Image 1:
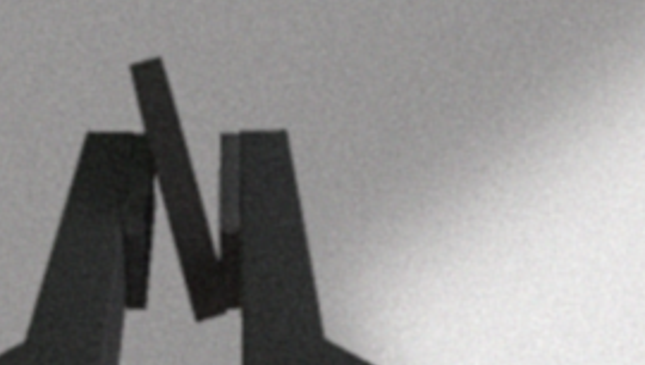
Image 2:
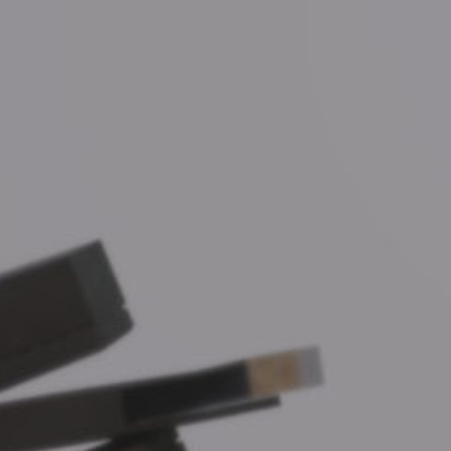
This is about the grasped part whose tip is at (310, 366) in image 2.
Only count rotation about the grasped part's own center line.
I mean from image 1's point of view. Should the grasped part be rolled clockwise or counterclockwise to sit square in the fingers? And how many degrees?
16° clockwise
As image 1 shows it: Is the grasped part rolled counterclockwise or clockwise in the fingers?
Counterclockwise
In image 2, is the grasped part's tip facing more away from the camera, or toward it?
Toward
